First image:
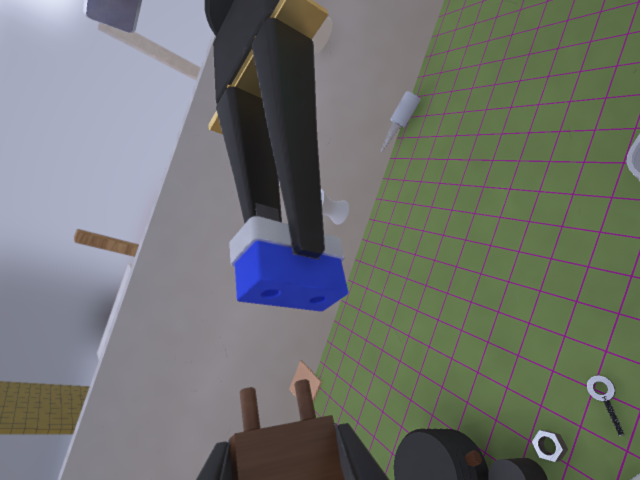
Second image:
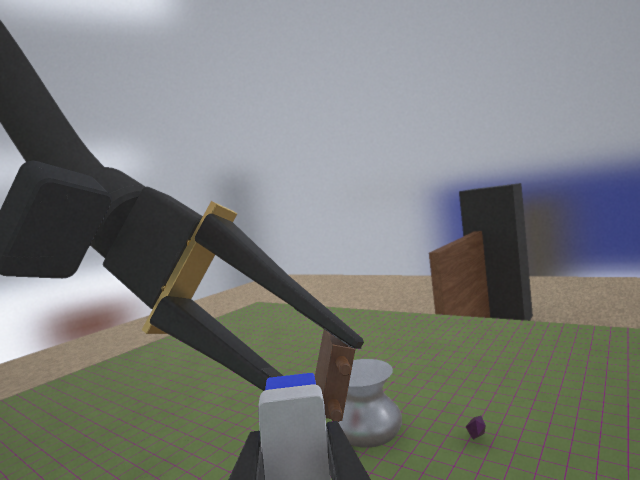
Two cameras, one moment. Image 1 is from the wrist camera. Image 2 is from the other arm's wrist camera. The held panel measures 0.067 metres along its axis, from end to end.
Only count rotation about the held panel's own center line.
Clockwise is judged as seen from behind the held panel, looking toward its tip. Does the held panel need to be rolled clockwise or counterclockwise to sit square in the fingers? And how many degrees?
17 deg counterclockwise
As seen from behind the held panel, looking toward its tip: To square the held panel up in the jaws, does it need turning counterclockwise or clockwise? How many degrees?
17 deg counterclockwise
